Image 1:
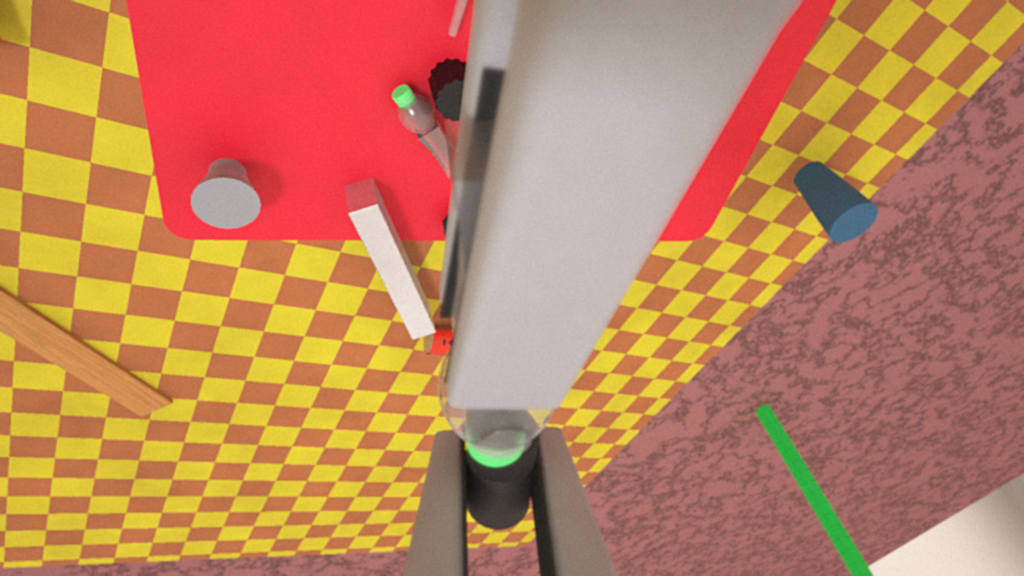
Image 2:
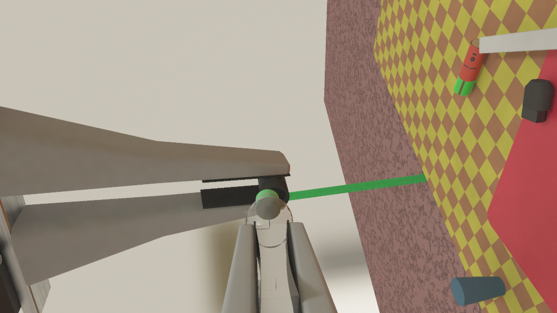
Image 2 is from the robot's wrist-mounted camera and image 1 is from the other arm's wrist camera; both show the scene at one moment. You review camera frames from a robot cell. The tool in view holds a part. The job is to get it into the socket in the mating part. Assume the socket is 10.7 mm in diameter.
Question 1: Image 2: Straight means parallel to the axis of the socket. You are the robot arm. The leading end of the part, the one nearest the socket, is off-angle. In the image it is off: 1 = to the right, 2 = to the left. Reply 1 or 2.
1
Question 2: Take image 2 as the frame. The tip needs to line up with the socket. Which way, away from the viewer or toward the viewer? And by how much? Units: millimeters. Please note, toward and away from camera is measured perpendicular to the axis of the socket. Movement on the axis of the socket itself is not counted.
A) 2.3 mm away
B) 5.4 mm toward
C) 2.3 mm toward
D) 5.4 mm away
A
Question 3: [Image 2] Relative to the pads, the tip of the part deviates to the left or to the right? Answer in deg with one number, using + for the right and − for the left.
0
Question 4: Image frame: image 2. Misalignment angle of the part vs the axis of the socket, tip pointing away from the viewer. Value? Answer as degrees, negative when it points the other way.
+1
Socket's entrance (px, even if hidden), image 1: (502, 431)
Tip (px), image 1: (495, 441)
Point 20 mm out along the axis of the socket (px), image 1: (508, 357)
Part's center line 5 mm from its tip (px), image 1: (496, 425)
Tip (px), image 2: (267, 198)
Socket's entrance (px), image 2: (275, 198)
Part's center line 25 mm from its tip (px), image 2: (271, 236)
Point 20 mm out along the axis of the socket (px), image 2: (280, 227)
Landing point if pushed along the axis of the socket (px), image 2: (266, 195)
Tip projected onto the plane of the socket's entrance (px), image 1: (495, 450)
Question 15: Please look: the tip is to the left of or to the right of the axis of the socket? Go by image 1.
Left
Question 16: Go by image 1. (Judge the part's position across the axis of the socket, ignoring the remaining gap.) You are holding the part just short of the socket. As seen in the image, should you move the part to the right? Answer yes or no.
Yes
